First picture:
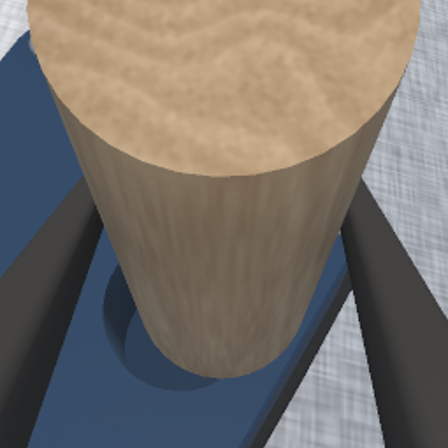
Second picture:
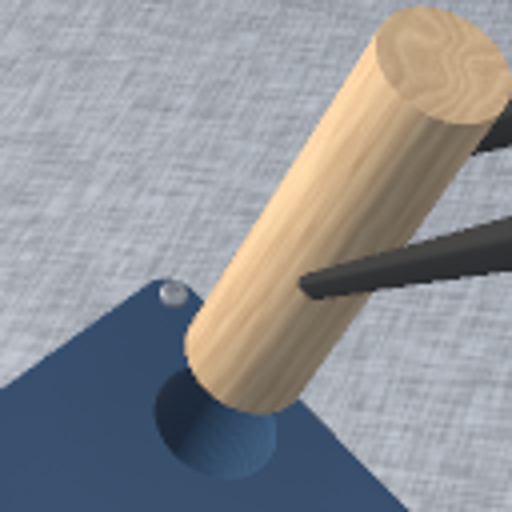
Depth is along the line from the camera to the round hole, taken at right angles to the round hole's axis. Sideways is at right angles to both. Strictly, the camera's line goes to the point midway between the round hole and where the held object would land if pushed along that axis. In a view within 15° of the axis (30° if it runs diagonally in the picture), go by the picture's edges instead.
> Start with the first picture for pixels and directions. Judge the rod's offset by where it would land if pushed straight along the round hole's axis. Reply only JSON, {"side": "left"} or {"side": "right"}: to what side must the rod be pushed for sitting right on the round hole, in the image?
{"side": "left"}
